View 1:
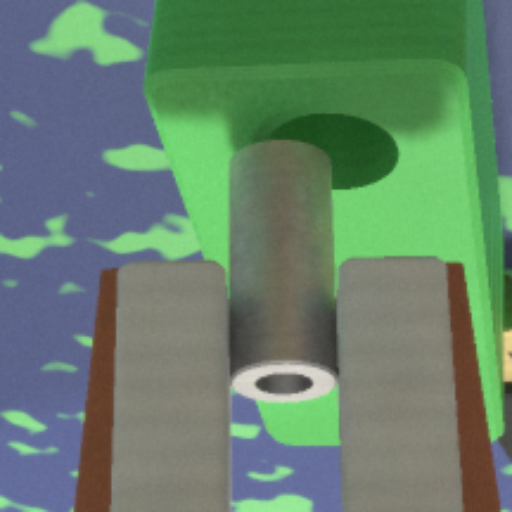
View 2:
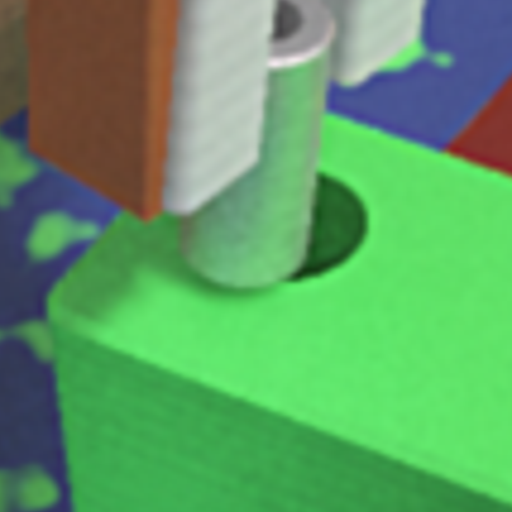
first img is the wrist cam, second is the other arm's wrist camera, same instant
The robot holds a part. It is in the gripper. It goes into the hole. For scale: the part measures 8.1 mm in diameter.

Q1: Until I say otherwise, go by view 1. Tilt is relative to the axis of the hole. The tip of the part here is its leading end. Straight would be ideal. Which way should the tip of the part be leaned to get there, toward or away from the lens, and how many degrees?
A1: Away from the lens, 6°
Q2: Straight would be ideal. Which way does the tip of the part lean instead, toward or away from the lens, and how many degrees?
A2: Toward the lens, 6°
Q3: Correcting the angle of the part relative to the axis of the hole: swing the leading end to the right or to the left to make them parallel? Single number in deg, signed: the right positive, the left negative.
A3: +5
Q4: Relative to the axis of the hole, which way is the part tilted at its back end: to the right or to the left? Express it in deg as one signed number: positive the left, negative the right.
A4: -5
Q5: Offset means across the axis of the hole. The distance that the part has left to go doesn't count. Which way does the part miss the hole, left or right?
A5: left
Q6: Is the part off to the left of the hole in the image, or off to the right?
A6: It's off to the left.
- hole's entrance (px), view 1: (332, 152)
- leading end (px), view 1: (279, 165)
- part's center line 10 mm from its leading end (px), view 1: (282, 280)
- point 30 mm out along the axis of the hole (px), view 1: (309, 503)
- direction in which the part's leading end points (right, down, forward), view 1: [-0.01, -0.88, 0.47]
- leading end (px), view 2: (242, 241)
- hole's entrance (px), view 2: (286, 224)
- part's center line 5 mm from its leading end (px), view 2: (249, 183)
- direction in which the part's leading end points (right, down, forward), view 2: [-0.12, 0.76, 0.64]
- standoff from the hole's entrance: 1.6 mm
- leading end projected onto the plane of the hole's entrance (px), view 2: (244, 259)
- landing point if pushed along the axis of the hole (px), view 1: (281, 149)
